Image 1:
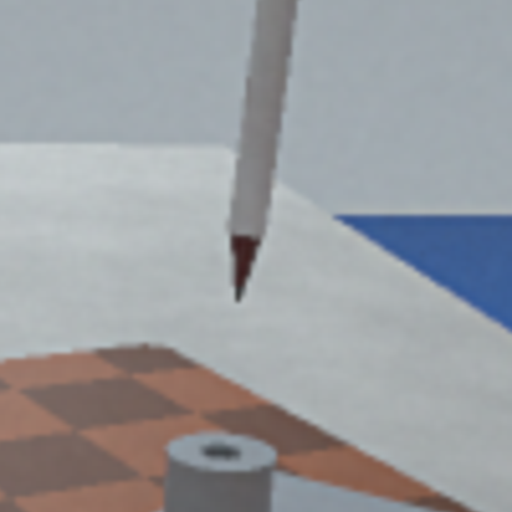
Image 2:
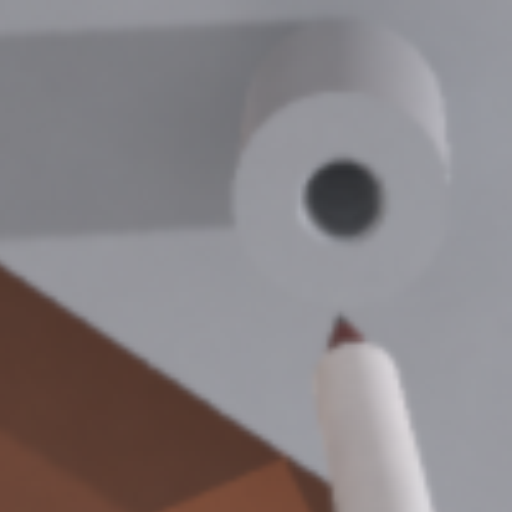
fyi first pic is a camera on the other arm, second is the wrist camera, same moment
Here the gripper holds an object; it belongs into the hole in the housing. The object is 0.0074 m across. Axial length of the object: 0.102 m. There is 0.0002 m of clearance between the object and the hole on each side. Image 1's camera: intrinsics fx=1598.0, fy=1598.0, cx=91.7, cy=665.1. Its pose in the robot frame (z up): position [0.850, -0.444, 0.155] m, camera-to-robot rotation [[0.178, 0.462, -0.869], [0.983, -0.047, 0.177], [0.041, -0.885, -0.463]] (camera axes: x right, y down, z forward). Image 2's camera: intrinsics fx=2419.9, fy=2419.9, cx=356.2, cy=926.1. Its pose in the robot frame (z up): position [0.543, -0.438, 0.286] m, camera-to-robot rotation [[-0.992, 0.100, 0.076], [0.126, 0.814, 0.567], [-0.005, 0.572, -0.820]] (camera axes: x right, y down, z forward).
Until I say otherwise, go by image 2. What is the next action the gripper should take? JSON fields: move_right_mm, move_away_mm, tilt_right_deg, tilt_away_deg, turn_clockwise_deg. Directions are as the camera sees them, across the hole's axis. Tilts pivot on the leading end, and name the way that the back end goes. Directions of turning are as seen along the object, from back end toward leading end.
{"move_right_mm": -0.2, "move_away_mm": -0.7, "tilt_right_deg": -6, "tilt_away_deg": -4, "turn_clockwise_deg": 0}
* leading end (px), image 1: [237, 303]
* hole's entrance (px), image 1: [221, 451]
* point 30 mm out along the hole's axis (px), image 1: [233, 303]
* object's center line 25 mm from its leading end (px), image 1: [255, 168]
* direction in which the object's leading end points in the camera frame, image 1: [-0.10, 0.93, 0.36]
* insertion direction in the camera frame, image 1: [-0.04, 0.89, 0.46]
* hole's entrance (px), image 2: [341, 202]
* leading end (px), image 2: [340, 318]
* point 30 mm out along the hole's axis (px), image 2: [338, 310]
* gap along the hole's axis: 30.1 mm
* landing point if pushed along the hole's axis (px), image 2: [343, 209]
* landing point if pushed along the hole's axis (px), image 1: [225, 451]
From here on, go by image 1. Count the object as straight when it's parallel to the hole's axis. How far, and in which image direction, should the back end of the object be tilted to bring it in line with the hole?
3° to the left
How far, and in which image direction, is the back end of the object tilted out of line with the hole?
3° to the right
